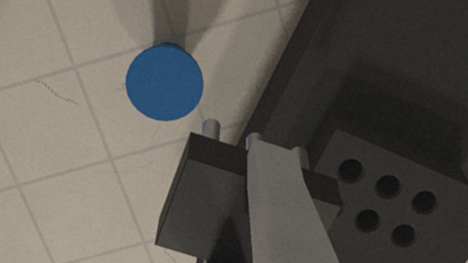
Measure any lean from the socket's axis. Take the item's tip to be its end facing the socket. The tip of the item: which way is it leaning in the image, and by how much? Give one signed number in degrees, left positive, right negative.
-2°

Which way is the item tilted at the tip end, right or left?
Right

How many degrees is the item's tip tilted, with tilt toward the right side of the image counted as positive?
2°

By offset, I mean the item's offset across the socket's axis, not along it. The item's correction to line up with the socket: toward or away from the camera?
Away

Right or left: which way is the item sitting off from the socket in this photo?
left

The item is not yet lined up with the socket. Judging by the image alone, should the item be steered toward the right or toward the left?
Toward the right

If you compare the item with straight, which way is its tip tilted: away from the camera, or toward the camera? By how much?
Toward the camera, 3 degrees

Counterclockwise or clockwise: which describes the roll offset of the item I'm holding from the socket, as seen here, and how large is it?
Counterclockwise, 5°.

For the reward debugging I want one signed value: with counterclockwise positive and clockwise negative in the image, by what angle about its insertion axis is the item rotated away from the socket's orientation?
5°

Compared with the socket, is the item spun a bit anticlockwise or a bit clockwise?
anticlockwise
